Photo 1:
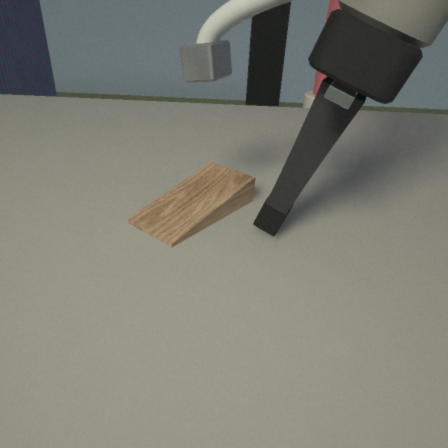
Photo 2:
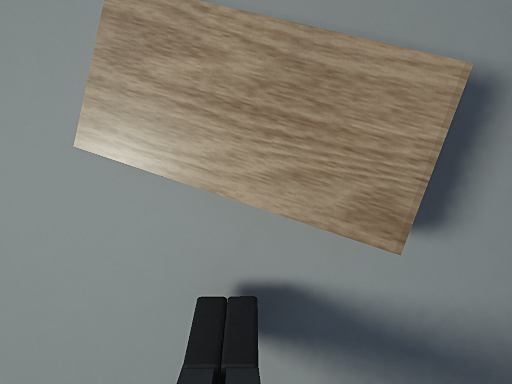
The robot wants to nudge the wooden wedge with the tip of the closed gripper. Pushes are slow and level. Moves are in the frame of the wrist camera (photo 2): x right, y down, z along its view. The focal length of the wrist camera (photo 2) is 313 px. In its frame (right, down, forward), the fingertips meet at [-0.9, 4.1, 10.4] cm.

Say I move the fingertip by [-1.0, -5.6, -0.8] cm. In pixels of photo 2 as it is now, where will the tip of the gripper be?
[194, 144]

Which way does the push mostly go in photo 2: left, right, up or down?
up

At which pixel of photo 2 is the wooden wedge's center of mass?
[289, 125]

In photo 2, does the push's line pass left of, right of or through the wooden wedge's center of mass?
Left of it

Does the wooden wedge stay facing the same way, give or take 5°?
No.

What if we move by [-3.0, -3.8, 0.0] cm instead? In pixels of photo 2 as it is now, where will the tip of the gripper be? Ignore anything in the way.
[138, 202]

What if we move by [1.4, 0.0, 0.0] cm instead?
[271, 316]

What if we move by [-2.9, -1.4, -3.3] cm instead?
[87, 312]

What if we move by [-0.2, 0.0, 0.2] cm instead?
[223, 314]
